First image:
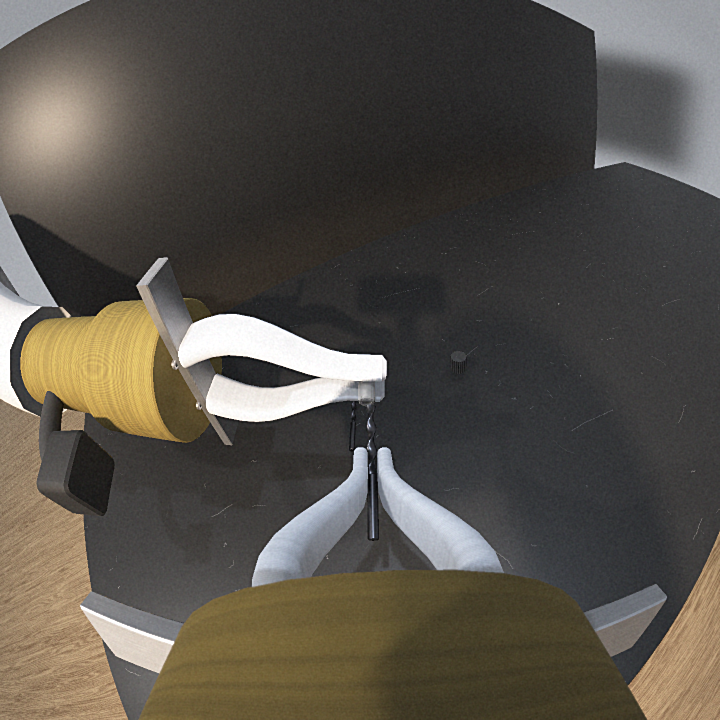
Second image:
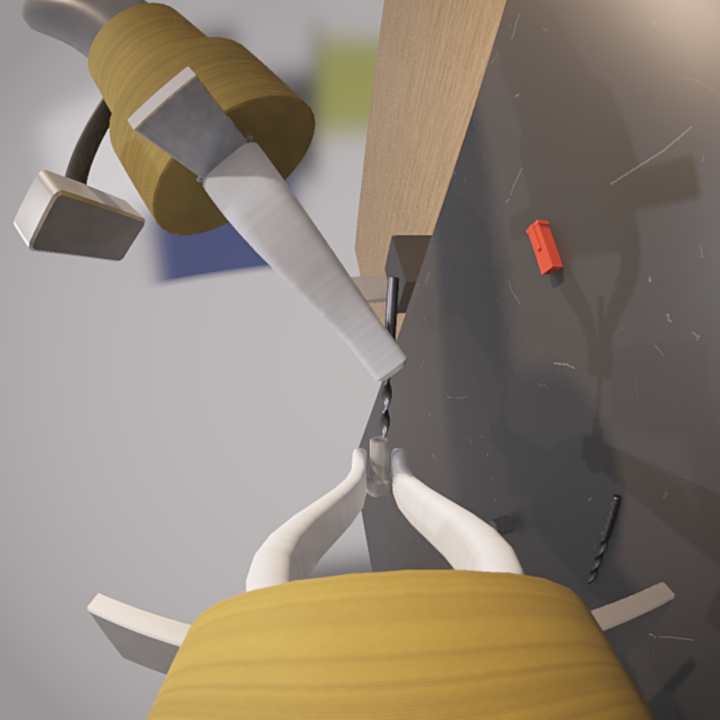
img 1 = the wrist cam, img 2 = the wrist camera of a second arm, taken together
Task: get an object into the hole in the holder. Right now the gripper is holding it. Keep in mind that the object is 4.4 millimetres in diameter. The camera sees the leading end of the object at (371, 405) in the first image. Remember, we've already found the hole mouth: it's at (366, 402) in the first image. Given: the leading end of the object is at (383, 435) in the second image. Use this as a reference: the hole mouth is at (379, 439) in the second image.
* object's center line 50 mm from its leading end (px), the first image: (373, 513)
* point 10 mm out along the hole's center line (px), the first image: (366, 420)
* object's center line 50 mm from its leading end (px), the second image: (391, 306)
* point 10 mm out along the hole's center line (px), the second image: (380, 415)
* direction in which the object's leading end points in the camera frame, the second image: [-0.05, 0.99, 0.15]
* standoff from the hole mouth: 1 mm
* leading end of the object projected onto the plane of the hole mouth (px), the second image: (383, 437)
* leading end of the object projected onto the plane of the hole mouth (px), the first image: (370, 404)
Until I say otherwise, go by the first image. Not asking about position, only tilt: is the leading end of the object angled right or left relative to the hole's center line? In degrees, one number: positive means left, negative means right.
1
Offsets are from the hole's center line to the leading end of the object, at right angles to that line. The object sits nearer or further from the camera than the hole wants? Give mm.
Further, 2 mm.
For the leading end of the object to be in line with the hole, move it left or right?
left
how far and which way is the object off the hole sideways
2 mm right
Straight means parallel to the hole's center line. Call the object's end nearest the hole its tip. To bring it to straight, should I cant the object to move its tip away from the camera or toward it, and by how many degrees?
Tip away from the camera, 3°
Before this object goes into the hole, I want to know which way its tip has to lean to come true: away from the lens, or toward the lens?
Away from the lens
